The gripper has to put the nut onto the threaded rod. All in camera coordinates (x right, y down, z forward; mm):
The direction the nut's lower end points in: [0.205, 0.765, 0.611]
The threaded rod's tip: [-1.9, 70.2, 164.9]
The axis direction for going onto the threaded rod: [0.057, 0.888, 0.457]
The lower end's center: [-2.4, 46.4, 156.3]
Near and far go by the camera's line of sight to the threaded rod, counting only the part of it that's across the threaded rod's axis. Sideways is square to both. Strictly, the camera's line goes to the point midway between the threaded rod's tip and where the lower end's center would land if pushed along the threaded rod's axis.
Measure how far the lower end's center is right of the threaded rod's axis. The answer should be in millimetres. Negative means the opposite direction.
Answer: +1.2

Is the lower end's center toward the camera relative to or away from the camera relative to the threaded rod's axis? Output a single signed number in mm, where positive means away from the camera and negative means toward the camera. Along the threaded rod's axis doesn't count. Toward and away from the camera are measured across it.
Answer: +3.2

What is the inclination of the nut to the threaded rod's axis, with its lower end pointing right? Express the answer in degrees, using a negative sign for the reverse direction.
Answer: +9.5

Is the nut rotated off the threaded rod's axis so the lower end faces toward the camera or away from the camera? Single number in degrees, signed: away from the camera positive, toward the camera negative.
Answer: +10.5
